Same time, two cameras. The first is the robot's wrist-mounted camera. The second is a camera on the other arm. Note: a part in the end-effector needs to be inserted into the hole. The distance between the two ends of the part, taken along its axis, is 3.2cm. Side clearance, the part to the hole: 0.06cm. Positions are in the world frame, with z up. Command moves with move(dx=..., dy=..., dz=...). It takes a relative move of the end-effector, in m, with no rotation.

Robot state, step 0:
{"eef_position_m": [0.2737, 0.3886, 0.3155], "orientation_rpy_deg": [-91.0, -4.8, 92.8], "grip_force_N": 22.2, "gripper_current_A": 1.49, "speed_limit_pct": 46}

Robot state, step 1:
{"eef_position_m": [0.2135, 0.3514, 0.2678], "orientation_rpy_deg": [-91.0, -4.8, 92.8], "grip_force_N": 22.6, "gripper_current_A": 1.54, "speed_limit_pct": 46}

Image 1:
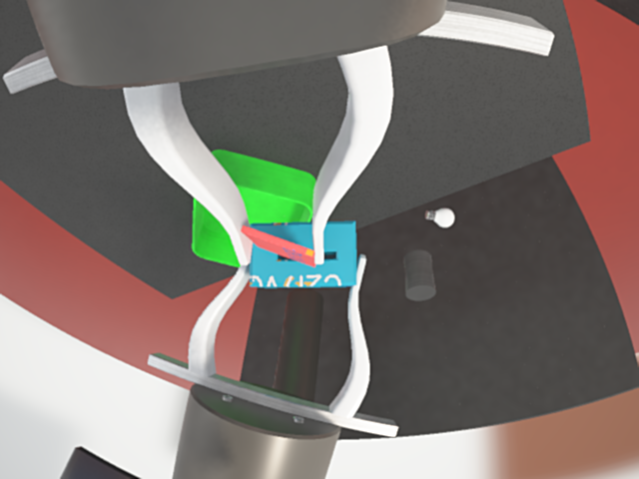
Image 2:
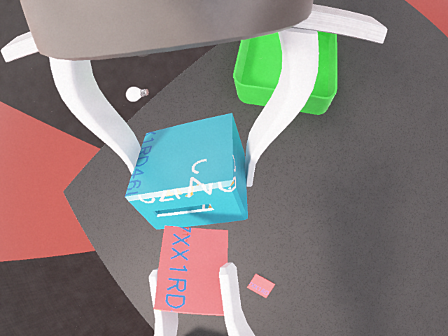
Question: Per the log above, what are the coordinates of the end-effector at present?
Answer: [0.2135, 0.3514, 0.2678]
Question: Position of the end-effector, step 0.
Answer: [0.2737, 0.3886, 0.3155]
